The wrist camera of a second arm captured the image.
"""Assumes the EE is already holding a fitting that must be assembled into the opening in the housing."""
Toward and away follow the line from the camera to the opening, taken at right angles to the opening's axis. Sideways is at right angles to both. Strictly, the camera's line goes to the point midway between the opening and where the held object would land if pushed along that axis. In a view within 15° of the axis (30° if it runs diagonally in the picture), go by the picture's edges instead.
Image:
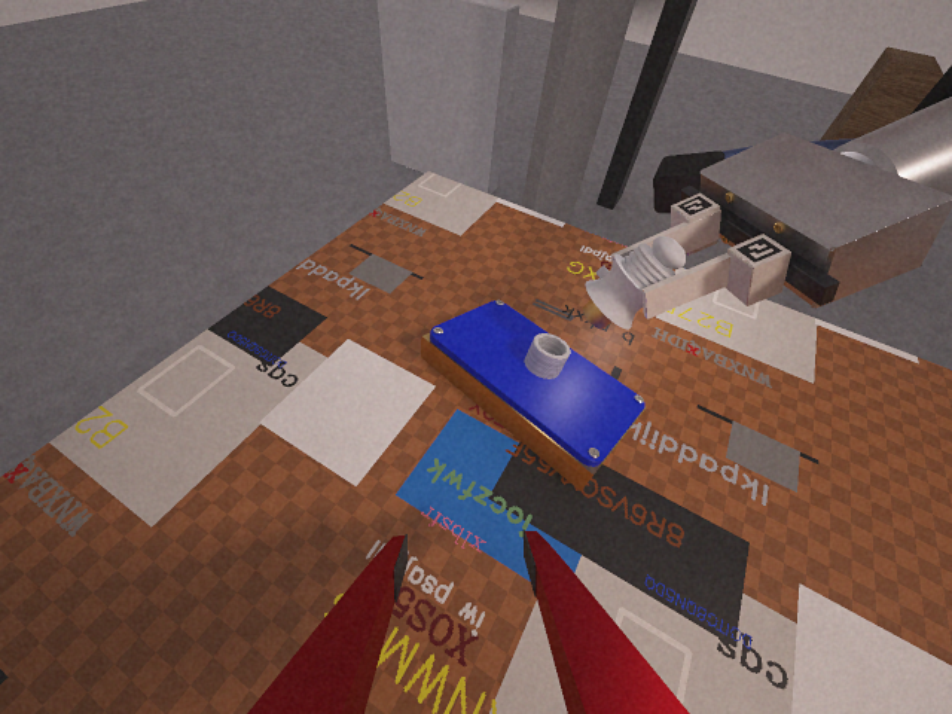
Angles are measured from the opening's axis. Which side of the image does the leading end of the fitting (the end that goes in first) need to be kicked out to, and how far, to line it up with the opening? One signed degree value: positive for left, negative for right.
-20°

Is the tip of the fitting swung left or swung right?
It's swung left.

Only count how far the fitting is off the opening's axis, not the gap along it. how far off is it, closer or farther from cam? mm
farther, 9.1 mm

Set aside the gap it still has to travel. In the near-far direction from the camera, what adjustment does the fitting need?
Move it nearer the camera.
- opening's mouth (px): [552, 345]
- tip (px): [592, 318]
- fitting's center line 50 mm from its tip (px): [670, 251]
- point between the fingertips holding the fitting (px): [628, 285]
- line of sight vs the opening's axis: 57°
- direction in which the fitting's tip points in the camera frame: [-0.58, 0.58, 0.57]
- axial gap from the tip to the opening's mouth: 2.16 cm
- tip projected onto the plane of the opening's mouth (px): [576, 347]
